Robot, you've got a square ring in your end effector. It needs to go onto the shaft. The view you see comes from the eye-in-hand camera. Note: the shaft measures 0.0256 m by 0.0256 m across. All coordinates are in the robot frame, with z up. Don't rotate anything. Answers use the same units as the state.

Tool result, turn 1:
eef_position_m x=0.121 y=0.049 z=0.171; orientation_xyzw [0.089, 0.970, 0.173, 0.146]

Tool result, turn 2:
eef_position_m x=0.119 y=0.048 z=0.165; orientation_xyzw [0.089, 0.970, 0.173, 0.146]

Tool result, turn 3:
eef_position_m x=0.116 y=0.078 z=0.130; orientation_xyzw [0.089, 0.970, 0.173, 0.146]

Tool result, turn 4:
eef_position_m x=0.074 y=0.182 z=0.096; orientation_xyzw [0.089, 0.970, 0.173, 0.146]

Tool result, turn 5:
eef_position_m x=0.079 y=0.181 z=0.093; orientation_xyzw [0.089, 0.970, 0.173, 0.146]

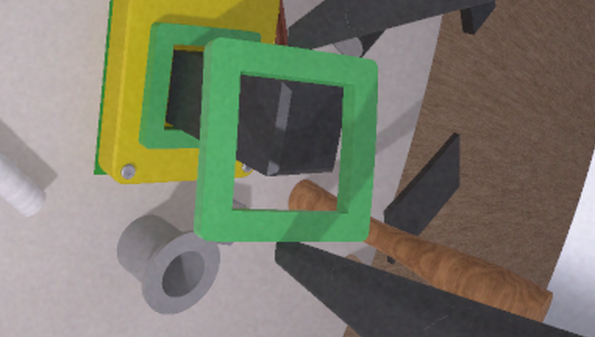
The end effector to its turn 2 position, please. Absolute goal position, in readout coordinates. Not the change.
x=0.119 y=0.048 z=0.165
